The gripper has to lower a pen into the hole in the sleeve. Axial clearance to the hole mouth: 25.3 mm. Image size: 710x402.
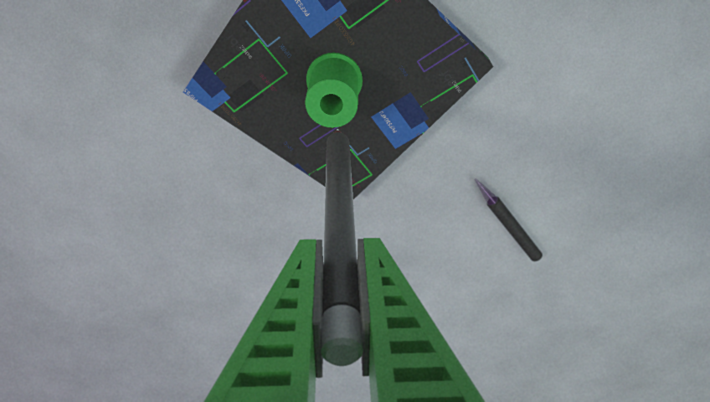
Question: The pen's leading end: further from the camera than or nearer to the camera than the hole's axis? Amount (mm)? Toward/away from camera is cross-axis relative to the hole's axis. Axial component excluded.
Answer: 1.5 mm nearer
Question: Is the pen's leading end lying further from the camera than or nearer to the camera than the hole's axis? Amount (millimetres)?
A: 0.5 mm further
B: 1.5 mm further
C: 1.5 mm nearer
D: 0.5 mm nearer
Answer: C
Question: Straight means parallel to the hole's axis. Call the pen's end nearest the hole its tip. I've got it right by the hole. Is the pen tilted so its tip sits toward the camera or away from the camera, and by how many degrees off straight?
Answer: Tip away from the camera, 4.6°
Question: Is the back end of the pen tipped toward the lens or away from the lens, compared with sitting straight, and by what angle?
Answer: Toward the lens, 4.6°
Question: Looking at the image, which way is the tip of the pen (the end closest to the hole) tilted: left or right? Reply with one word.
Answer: left
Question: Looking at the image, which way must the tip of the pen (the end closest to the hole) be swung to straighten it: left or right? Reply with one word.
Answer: right
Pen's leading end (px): (337, 130)
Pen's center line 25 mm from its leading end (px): (338, 158)
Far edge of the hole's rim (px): (330, 115)
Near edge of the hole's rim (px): (332, 93)
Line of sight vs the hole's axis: 26.3 deg
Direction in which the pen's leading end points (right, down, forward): [-0.04, -0.55, 0.84]
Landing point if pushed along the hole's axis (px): (340, 102)
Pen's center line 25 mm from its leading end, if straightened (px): (334, 163)
